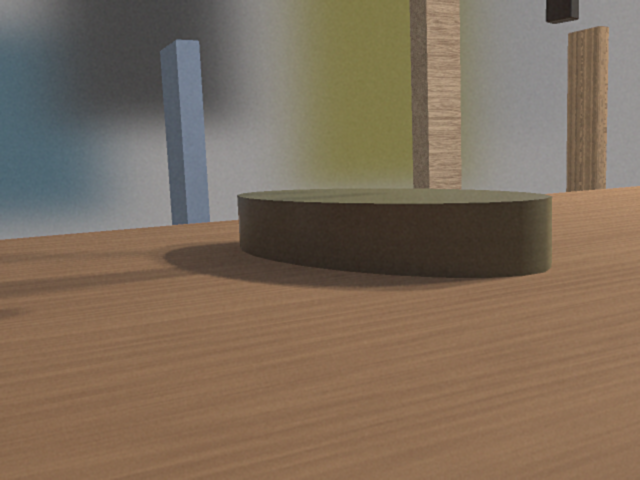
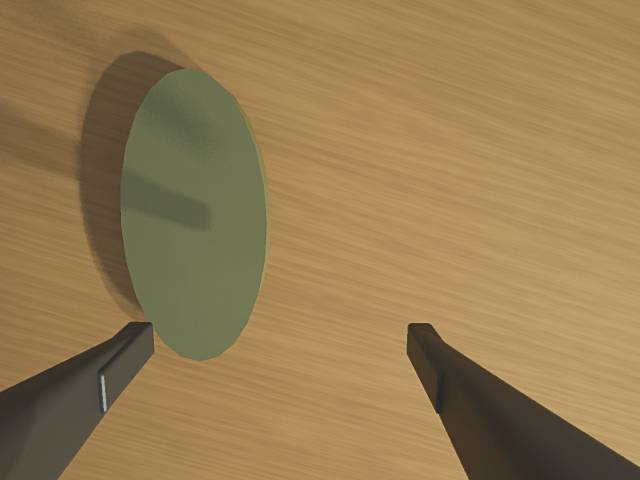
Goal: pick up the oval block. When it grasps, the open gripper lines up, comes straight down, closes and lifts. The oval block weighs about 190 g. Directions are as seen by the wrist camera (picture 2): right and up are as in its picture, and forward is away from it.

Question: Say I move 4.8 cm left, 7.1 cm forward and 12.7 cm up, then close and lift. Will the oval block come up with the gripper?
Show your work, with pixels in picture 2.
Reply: Open fingertips: (113, 66) and (288, 69)
Their height above the table: 0.4 cm
Way in: clear.
The fingers overlap it by 2.0 cm from their tips.
They meet a corner or a slope.
That's too steep for friction to hold.
Answer: No.
